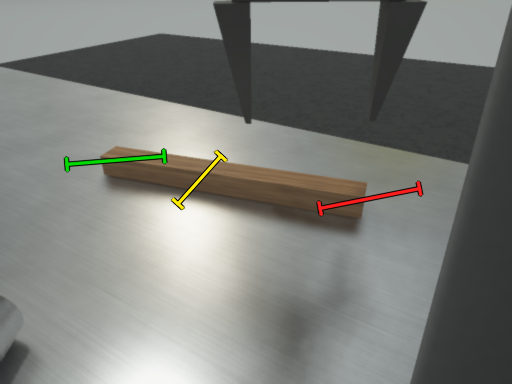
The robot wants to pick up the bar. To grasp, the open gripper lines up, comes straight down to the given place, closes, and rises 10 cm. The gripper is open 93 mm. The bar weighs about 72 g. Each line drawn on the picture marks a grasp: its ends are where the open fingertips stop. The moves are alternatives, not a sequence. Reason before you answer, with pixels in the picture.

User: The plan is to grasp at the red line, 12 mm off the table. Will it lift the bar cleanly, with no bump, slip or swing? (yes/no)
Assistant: Open fingertips: (320, 208) and (419, 188)
Way in: clear.
The fingers overlap it by 8 mm from their tips.
They only catch its edge, so the first finger pushes it aside.
Answer: no

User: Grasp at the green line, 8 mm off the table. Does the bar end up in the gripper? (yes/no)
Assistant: Open fingertips: (66, 164) and (164, 156)
Way in: clear.
The fingers overlap it by 11 mm from their tips.
They meet a corner or a slope.
That's too steep for friction to hold.
Answer: no
